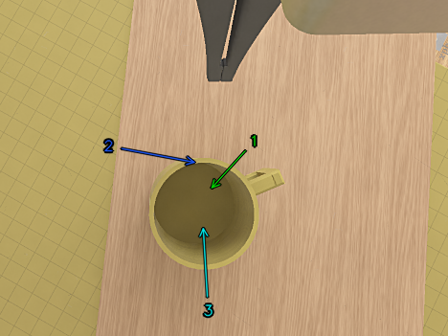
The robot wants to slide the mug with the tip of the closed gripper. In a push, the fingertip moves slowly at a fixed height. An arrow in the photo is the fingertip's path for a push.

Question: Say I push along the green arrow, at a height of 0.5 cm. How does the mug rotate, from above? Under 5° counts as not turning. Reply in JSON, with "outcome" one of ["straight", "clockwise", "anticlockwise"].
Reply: {"outcome": "straight"}
